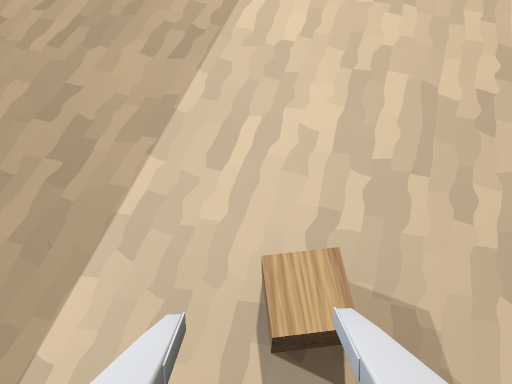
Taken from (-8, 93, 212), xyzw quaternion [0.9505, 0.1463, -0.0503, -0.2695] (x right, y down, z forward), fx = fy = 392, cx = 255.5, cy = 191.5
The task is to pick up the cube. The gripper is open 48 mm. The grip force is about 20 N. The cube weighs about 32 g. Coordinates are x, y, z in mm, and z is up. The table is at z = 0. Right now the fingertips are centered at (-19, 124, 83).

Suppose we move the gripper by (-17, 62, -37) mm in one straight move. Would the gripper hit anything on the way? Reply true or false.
false

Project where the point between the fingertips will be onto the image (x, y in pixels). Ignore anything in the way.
(266, 204)

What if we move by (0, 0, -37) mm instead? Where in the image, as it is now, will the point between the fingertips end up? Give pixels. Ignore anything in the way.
(260, 341)

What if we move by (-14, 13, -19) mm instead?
(236, 286)
